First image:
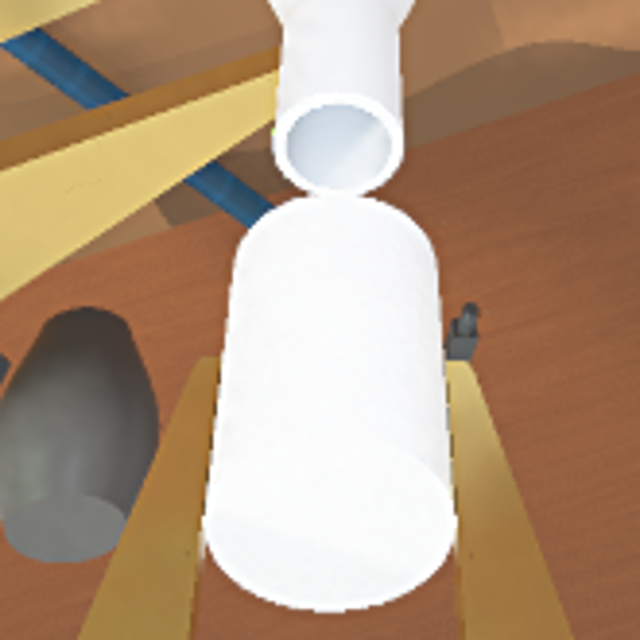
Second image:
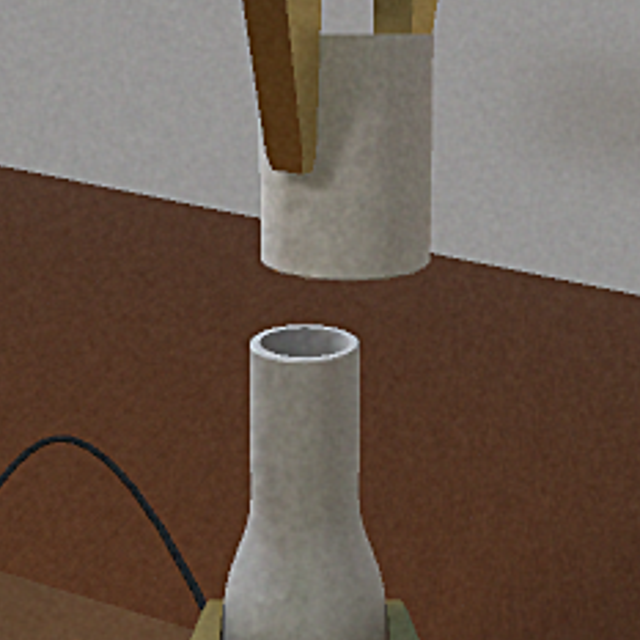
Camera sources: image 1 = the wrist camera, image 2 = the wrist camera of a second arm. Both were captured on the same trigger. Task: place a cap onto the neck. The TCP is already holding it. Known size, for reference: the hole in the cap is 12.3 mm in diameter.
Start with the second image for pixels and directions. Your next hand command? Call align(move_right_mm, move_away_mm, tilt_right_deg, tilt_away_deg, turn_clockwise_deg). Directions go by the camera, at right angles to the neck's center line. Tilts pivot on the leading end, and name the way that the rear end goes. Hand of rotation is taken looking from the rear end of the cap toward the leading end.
align(-4.1, 2.7, 0, 0, 0)
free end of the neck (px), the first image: [338, 147]
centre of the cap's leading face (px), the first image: [335, 271]
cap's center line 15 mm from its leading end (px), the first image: [332, 429]
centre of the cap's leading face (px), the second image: [345, 259]
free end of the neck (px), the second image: [304, 341]
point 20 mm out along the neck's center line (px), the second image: [304, 152]
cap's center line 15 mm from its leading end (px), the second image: [345, 110]
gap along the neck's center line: 9 mm
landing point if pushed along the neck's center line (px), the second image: [344, 350]
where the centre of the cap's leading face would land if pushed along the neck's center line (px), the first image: [337, 191]
